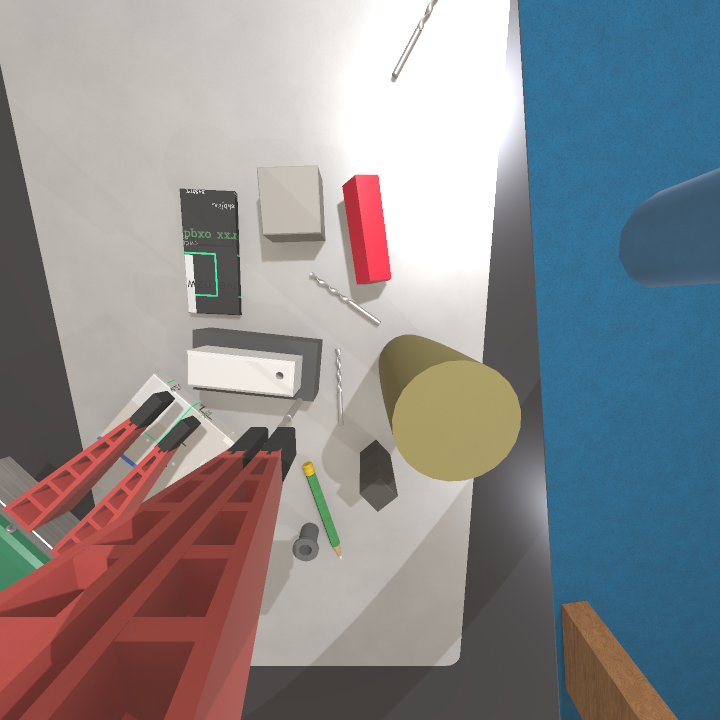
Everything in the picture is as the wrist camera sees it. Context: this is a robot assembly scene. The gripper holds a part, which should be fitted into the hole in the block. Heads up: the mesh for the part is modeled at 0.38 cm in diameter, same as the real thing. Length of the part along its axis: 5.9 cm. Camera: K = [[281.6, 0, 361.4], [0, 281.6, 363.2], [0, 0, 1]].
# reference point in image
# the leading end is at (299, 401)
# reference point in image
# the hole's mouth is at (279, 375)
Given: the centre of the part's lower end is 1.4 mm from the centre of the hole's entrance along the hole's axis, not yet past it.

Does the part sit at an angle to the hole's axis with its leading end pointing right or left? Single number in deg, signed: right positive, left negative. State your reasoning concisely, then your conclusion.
Leading end at (299, 401)
30 mm back along its center line: (285, 421)
If it were straight, that would be at (285, 421)
The difference has a component of 0.0 px right
At about 2.1 px/mm, that's 0.0 / 2.1 = 0.0 mm
Its rear end leans asin(0.0 / 30) = 0° that way
Final answer: 0
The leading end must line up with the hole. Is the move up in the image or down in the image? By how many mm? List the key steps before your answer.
Leading end at (299, 401), hole at (279, 375)
Gap along the axis ≈ 1.4 mm
Pushed straight in, it lands at (300, 400)
Its miss has a component of 24.4 px down in the image
Scale that way ≈ 1.66 px/mm
Offset = 24.4 / 1.66 = 14.7 mm
Final answer: 14.7 mm up
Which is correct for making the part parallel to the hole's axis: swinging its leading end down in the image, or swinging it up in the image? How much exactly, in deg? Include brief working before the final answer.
Leading end at (299, 401)
30 mm back along its center line: (285, 421)
If it were straight, that would be at (285, 421)
The difference has a component of 0.0 px up in the image
At about 1.98 px/mm, that's 0.0 / 1.98 = 0.0 mm
Its rear end leans asin(0.0 / 30) = 0° that way
Final answer: 0 degrees
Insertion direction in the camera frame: [0.00, -0.19, 0.98]
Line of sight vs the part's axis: 22 degrees
